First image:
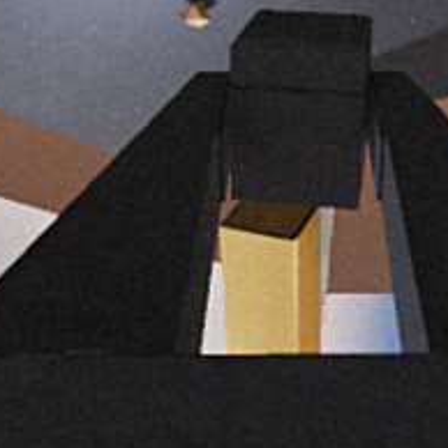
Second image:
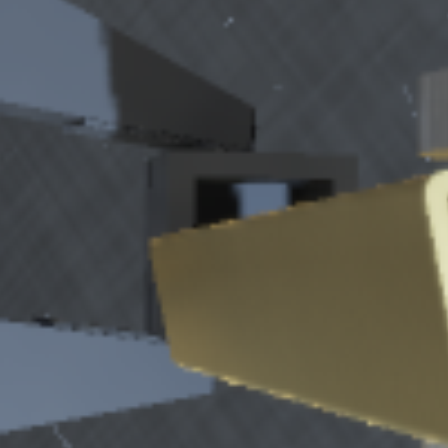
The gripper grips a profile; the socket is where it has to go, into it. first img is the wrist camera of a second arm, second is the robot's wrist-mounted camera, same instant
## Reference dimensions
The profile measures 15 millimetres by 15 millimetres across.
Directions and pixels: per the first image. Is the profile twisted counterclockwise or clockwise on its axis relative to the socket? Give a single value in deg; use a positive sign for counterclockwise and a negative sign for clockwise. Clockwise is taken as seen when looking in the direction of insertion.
+12
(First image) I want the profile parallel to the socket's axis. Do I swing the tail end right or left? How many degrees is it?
Left, 2°
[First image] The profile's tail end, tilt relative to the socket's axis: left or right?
Right
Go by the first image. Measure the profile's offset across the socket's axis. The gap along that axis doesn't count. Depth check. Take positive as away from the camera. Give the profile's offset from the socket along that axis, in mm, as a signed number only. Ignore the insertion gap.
-5
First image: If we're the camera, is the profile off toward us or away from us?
toward us
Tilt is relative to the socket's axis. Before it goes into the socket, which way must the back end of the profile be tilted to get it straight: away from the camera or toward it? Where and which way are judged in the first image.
The back end must be tilted 2° toward the camera.
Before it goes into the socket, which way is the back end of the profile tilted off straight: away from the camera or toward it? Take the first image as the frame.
The back end is tilted 2° away from the camera.
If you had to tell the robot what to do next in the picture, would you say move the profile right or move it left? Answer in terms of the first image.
I'd say move it right.
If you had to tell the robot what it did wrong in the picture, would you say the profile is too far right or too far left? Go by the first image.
I'd say it's too far left.
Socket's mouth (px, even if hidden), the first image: (302, 176)
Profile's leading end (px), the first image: (271, 213)
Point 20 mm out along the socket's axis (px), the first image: (300, 267)
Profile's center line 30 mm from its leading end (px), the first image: (275, 344)
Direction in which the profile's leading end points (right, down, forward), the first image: [-0.01, -0.94, -0.34]
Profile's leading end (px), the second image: (224, 290)
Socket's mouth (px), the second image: (263, 248)
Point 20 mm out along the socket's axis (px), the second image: (293, 248)
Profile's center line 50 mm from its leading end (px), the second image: (323, 290)
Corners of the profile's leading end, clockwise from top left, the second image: (147, 239), (274, 214), (299, 341), (173, 368)
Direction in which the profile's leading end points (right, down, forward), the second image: [-0.22, 0.00, 0.98]
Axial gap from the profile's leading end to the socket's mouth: 5 mm
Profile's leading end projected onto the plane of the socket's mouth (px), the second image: (217, 289)
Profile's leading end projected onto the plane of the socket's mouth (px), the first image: (271, 187)
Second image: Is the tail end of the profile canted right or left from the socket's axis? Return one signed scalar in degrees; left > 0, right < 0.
-2
